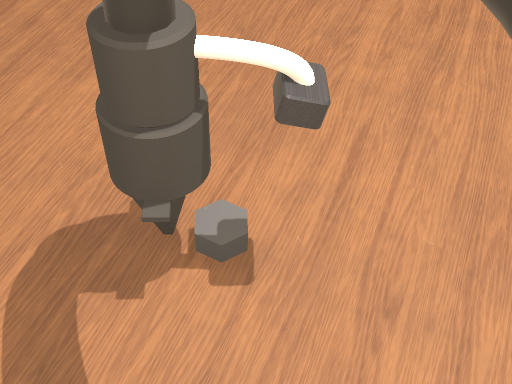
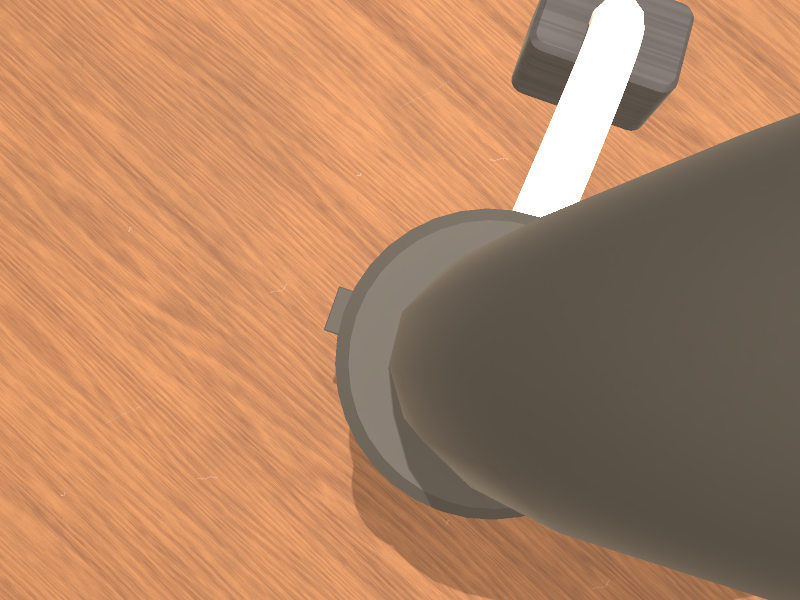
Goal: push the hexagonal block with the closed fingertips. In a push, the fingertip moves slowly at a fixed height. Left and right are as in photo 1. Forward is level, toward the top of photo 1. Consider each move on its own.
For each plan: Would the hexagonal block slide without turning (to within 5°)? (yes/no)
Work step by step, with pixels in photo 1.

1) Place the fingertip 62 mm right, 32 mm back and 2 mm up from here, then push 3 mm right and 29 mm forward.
Center of mass: (221, 230)
Path: (243, 259) to (246, 230)
Looking along the push, its line passes 21 mm right of the center of mass.
Pushing on the right turns it counterclockwise.
Answer: no

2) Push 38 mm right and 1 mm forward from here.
Center of mass: (221, 230)
Path: (168, 228) to (214, 228)
Looking along the push, its line passes 1 mm right of the center of mass.
That leaves almost no lever to turn it.
Answer: yes

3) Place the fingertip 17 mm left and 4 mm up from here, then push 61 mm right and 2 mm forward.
Center of mass: (221, 230)
Path: (148, 225) to (222, 224)
The line of the push goes through the center of mass.
That leaves almost no lever to turn it.
Answer: yes

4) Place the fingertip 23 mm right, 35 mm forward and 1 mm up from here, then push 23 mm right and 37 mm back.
Center of mass: (221, 230)
Path: (199, 197) to (224, 231)
The line of the push goes through the center of mass.
That leaves almost no lever to turn it.
Answer: yes

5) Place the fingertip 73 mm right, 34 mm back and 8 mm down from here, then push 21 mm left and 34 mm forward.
Center of mass: (221, 230)
Path: (256, 269) to (231, 235)
Looking along the push, its line passes 6 mm right of the center of mass.
Pushing on the right turns it counterclockwise.
Answer: no

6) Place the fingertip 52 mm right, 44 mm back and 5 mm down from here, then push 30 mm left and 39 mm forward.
Center of mass: (221, 230)
Path: (230, 277) to (195, 237)
Looking along the push, its line passes 21 mm left of the center of mass.
Pushing on the left turns it clockwise.
Answer: no

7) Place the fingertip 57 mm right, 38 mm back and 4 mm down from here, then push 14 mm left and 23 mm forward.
Center of mass: (221, 230)
Path: (236, 270) to (219, 247)
Looking along the push, its line passes 9 mm left of the center of mass.
Pushing on the left turns it clockwise.
Answer: no

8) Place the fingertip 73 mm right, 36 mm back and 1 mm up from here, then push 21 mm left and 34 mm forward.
Center of mass: (221, 230)
Path: (257, 264) to (231, 231)
Looking along the push, its line passes 5 mm right of the center of mass.
Pushing on the right turns it counterclockwise.
Answer: no
